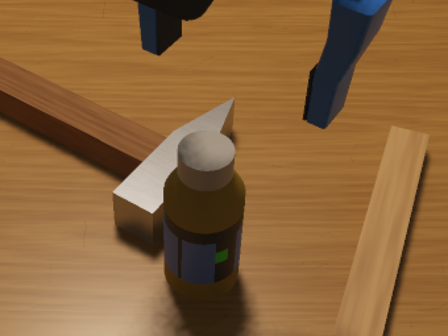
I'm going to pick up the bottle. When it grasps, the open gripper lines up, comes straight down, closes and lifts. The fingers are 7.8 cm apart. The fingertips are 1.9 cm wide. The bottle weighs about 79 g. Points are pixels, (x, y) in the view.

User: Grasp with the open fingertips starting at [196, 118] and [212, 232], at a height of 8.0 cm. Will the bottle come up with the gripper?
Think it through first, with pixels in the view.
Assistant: Way in: clear.
The fingers overlap it by 1.5 cm from their tips.
Width at the pads: 2.7 cm
Once gripped, the pads press on it head-on.
Weight: about 79 g
Center of mass: [203, 221], 0.1 cm horizontally from the middle of where it's gripped
The pads can hold that.
Answer: Yes.
